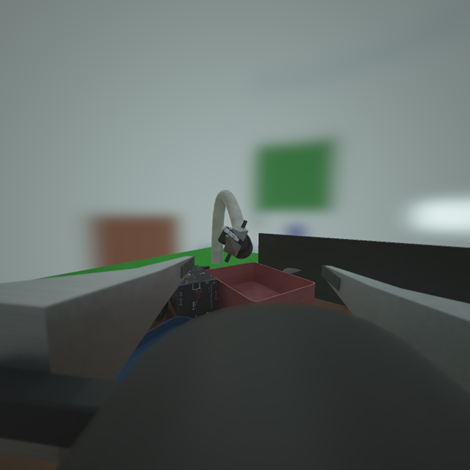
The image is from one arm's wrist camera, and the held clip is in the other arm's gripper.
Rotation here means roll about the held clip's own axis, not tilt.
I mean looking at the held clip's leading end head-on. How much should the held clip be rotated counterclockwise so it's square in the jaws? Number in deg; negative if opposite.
11
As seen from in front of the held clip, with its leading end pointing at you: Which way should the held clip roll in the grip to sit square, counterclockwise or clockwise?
Counterclockwise
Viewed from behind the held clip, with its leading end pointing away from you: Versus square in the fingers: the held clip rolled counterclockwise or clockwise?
Counterclockwise
